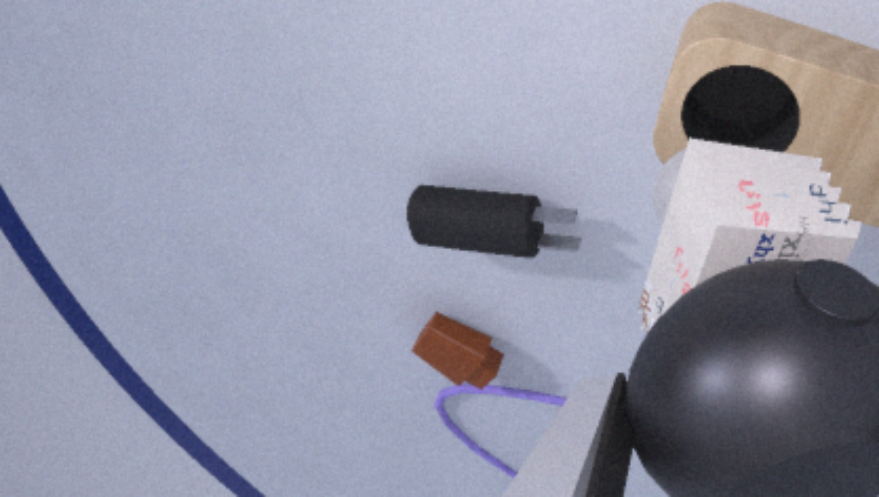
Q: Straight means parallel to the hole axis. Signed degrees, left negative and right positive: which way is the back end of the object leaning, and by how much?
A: +14°
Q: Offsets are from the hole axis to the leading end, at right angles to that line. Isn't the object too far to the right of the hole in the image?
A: No
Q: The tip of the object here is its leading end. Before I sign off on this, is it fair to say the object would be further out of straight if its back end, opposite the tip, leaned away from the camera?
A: No
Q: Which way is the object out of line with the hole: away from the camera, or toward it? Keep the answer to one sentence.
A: It is out of line away from the camera.
